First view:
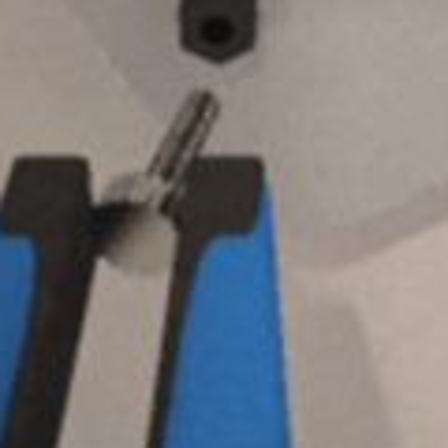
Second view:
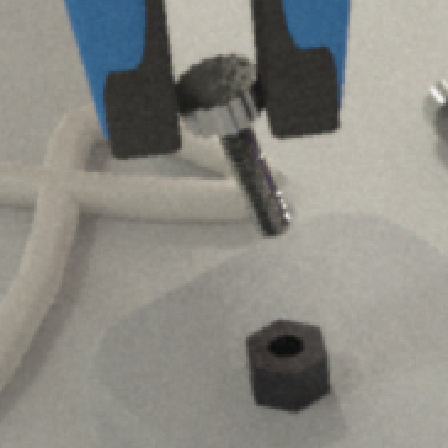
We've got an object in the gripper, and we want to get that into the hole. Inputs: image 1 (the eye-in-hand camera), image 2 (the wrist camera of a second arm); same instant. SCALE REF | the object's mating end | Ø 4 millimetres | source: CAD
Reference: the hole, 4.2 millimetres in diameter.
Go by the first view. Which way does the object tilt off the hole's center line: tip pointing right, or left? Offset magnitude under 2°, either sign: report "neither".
right

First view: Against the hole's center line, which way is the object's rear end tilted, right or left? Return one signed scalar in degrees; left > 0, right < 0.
13.4

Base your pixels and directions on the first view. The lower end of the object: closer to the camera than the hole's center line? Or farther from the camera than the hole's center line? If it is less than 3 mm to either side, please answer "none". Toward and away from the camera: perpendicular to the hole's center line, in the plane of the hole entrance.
none

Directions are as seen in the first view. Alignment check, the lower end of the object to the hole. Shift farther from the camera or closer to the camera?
farther
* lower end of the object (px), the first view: [205, 101]
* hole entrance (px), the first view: [216, 30]
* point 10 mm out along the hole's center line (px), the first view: [209, 83]
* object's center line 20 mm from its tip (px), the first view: [137, 230]
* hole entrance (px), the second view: [286, 346]
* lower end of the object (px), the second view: [274, 228]
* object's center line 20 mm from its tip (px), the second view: [217, 90]
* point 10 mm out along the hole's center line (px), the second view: [280, 280]
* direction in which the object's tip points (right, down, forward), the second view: [0.22, 0.69, 0.68]
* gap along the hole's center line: 15.9 mm
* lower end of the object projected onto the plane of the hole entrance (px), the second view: [284, 335]
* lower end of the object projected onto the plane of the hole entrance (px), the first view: [217, 15]
